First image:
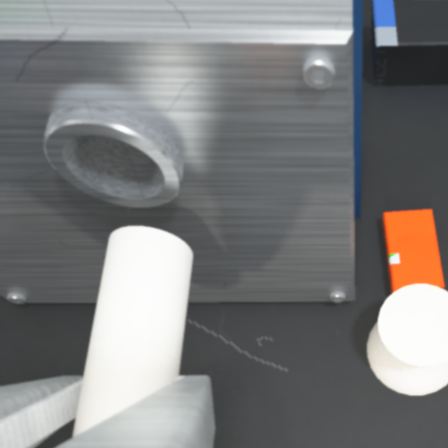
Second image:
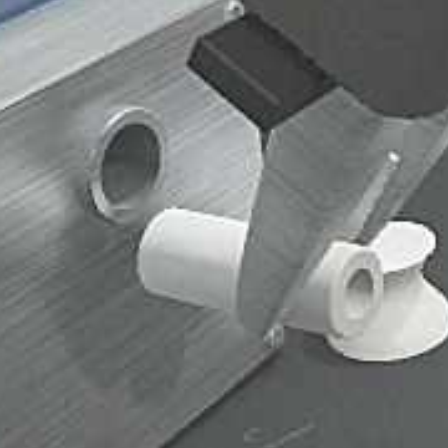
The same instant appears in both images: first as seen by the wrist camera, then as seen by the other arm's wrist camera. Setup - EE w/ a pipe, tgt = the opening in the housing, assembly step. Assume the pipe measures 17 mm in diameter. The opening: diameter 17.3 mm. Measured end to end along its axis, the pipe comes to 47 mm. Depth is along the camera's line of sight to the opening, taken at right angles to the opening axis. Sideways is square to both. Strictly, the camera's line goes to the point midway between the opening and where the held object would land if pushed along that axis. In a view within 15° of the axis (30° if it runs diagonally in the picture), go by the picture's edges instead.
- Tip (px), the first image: (152, 249)
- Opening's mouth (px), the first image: (115, 170)
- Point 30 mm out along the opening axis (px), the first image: (90, 314)
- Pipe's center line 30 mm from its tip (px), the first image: (132, 378)
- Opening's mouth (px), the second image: (131, 165)
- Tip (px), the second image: (167, 251)
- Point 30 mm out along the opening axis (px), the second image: (248, 189)
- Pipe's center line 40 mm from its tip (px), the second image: (327, 286)
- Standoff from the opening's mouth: 6 mm
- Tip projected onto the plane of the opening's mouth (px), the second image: (144, 245)
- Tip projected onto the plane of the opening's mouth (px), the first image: (155, 225)
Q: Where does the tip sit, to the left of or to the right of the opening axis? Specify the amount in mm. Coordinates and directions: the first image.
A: Right, 9 mm
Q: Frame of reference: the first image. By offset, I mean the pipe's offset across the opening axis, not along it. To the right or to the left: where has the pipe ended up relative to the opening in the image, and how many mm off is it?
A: To the right, 9 mm
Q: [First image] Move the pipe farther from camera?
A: No
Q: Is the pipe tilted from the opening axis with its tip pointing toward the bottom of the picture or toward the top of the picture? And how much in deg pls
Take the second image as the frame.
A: 0 deg
